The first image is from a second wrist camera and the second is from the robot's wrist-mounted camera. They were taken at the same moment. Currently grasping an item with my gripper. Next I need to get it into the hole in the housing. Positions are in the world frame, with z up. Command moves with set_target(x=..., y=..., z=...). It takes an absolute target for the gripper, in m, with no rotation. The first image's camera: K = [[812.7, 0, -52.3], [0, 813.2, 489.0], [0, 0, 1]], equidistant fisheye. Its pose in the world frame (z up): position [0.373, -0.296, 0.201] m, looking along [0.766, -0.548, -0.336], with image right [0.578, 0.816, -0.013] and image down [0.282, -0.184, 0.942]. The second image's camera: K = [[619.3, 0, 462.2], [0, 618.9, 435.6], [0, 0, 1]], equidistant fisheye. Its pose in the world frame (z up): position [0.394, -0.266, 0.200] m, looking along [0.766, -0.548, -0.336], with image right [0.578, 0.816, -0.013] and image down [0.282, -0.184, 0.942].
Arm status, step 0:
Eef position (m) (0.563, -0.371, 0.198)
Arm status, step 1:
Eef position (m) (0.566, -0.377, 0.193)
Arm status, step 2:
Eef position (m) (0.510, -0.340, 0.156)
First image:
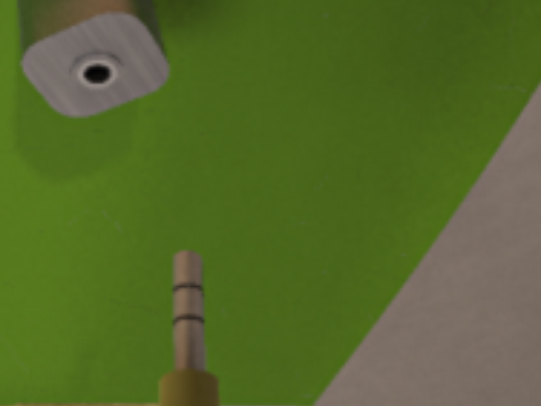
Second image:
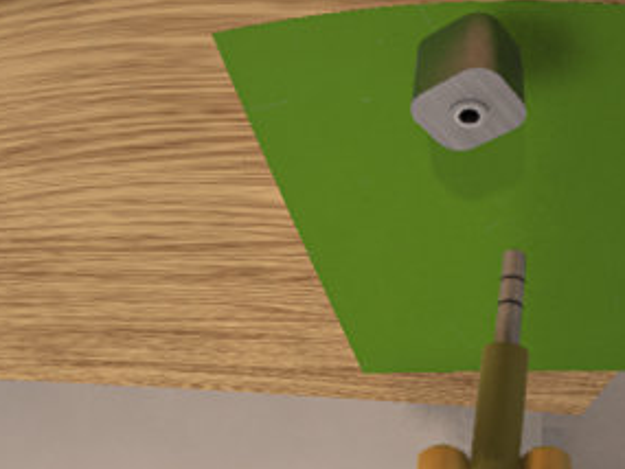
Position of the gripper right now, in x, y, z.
(0.510, -0.340, 0.156)
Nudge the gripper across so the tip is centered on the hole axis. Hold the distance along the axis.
set_target(x=0.507, y=-0.354, z=0.156)
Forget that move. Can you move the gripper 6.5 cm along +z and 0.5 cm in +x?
set_target(x=0.515, y=-0.340, z=0.221)
